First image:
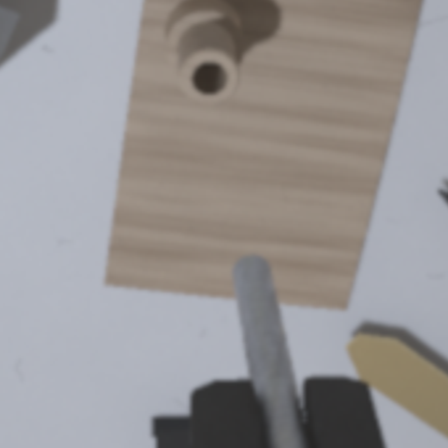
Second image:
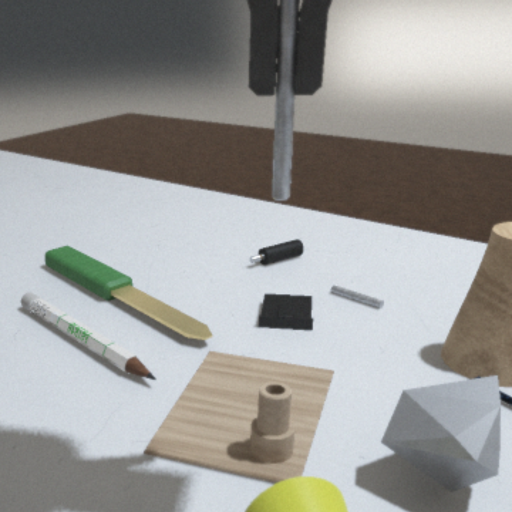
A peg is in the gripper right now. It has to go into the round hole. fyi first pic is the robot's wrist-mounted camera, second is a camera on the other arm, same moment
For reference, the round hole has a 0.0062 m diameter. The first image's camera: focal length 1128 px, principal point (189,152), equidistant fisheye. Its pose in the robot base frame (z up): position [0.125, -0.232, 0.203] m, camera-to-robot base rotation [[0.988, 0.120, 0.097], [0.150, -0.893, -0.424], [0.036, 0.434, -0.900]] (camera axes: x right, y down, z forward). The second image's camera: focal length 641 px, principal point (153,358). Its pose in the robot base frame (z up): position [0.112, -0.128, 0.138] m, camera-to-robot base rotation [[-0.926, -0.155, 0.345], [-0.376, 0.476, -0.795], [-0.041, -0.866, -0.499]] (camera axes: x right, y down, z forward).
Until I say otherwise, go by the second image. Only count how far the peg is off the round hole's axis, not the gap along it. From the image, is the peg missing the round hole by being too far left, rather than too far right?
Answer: Yes

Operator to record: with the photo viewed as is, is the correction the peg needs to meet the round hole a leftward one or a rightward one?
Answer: Rightward

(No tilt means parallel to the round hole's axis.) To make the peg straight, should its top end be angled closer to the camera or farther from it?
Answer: It should be angled farther from the camera.

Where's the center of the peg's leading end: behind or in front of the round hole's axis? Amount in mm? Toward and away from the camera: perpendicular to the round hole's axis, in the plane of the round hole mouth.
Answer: 0.2 mm behind
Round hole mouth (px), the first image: (209,78)
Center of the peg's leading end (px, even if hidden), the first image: (251,269)
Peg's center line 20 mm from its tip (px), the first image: (269,362)
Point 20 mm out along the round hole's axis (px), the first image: (216,127)
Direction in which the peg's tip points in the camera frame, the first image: [-0.05, -0.40, 0.91]
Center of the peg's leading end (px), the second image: (280,198)
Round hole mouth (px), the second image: (275,389)
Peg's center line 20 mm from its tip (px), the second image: (284,121)
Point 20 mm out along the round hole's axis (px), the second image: (278,334)
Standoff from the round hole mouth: 61.4 mm
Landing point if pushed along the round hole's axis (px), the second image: (269,388)
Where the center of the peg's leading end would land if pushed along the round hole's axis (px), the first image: (220,78)
